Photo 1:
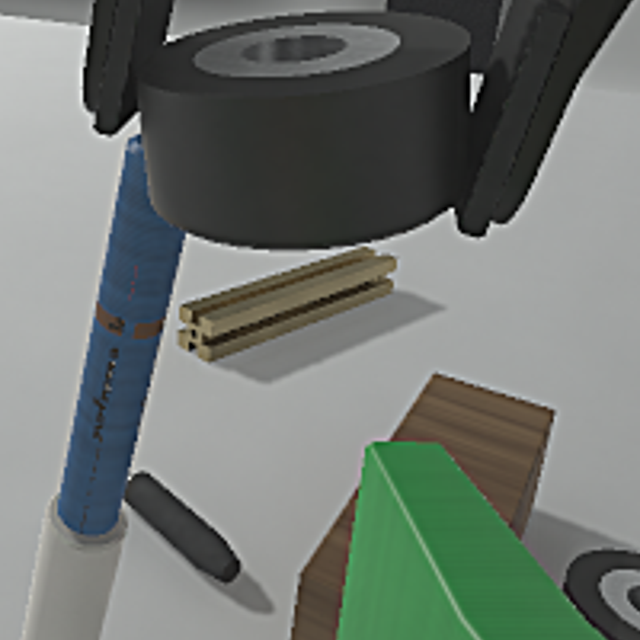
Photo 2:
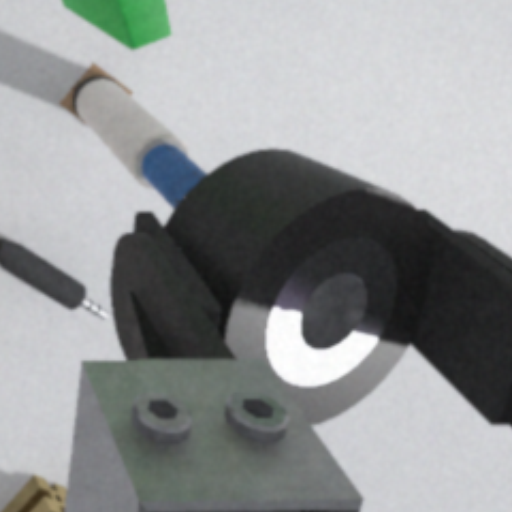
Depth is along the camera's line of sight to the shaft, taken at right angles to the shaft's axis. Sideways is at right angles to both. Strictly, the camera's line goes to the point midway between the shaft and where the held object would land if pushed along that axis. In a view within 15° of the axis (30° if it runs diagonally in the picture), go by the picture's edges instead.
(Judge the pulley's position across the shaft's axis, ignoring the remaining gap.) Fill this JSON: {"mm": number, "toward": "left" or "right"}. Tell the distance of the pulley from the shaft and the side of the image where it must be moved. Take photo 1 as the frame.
{"mm": 16, "toward": "left"}

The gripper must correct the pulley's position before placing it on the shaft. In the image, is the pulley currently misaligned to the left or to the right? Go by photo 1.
To the right

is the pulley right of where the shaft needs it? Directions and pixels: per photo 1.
yes

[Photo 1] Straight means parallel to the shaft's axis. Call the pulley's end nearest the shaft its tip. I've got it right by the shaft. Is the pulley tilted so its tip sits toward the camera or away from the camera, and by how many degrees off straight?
Tip toward the camera, 1.5°

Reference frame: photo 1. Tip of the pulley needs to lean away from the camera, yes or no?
Yes

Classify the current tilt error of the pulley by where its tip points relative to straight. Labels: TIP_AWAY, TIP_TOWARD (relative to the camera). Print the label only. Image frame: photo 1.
TIP_TOWARD

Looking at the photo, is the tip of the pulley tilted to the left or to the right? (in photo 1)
To the right.

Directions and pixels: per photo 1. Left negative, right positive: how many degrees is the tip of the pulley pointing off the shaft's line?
17.9°

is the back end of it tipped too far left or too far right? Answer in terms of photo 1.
left

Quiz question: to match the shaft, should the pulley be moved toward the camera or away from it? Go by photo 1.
Away from it
